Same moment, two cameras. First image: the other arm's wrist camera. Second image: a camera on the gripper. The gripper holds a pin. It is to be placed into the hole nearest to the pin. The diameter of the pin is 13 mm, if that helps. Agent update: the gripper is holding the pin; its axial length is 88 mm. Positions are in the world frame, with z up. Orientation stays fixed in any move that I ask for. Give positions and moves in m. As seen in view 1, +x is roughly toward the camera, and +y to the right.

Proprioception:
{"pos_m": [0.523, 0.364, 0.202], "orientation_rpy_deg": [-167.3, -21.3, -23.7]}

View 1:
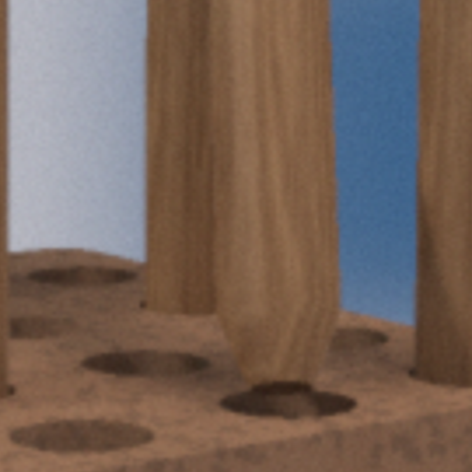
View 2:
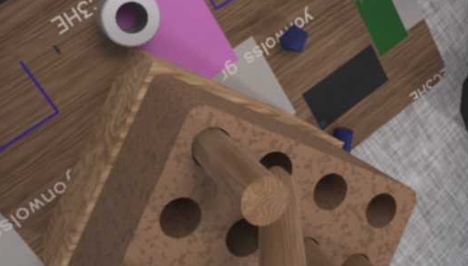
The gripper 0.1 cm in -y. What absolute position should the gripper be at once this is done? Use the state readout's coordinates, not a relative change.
[0.523, 0.363, 0.202]
